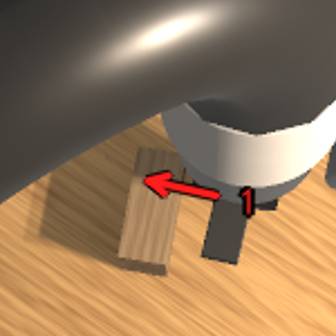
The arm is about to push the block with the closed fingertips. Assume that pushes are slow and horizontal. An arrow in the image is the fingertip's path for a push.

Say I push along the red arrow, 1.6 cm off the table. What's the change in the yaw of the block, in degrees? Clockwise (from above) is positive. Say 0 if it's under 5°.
-39
